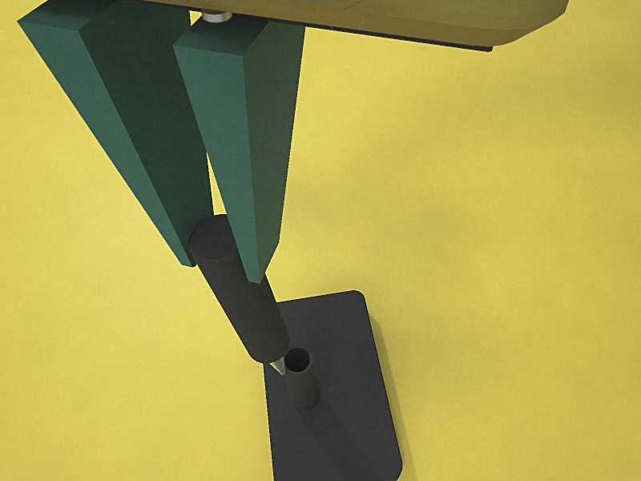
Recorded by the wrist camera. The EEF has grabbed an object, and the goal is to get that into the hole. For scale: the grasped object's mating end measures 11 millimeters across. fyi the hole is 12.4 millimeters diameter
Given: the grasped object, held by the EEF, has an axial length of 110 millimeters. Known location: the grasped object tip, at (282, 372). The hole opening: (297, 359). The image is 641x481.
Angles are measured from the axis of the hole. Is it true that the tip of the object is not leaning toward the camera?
No
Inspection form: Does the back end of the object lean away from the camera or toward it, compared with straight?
The back end leans 2° away from the camera.
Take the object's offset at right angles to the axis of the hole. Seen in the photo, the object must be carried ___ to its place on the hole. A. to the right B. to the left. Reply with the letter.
A
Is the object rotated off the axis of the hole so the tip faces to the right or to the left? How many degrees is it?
3° right
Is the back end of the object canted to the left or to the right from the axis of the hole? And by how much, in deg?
3° left
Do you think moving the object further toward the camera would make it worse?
Yes
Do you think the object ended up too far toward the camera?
Yes
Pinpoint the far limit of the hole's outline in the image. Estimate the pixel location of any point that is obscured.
(294, 348)
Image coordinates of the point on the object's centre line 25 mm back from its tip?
(272, 351)
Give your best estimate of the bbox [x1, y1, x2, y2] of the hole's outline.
[284, 347, 309, 372]
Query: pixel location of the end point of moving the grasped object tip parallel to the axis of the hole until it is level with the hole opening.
(284, 377)
